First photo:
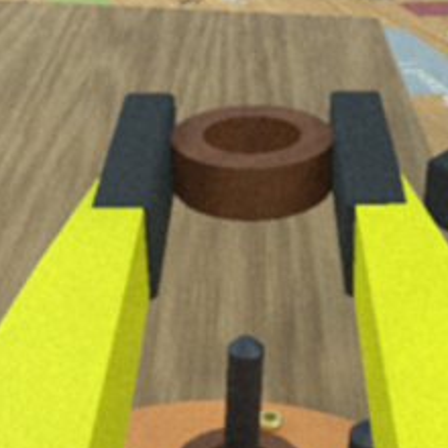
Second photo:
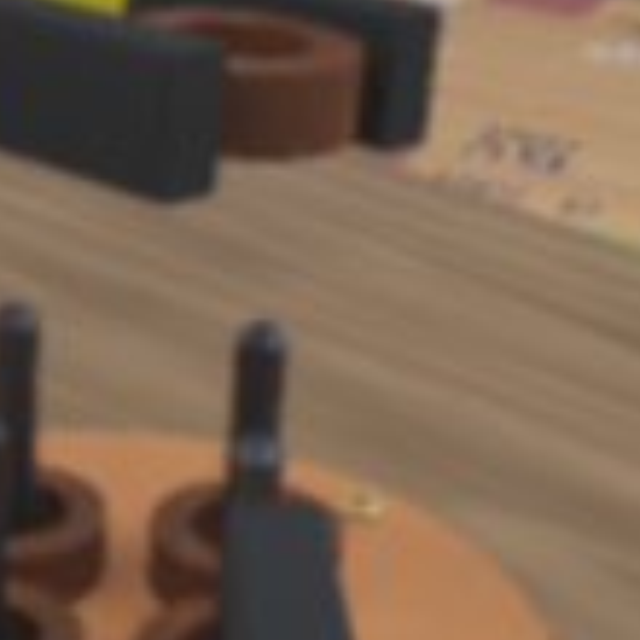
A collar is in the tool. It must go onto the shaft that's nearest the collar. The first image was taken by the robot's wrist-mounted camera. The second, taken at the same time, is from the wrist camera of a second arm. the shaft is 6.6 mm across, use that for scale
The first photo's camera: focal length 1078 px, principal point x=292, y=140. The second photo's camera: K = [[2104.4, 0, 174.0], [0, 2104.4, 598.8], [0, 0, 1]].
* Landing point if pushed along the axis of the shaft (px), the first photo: x=243, y=363
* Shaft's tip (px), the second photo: x=256, y=439
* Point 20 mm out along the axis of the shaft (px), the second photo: x=270, y=269
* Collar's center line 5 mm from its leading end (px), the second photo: x=235, y=78
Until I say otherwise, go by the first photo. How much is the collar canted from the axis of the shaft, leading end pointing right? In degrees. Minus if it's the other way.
3
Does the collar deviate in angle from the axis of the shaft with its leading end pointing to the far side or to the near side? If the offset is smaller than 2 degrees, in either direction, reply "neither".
neither
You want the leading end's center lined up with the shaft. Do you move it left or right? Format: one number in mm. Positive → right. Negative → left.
0.2
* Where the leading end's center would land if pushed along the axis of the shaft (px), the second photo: x=211, y=416
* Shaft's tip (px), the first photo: x=246, y=340
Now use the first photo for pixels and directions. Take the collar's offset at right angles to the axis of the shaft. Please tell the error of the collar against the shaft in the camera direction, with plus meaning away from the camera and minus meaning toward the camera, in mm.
-7.1 mm
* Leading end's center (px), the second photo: x=230, y=126
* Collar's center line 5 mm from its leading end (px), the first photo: x=252, y=157
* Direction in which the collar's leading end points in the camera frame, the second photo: [-0.08, 0.88, 0.47]
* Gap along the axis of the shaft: 33.4 mm
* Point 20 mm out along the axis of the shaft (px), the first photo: x=251, y=240
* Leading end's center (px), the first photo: x=253, y=185
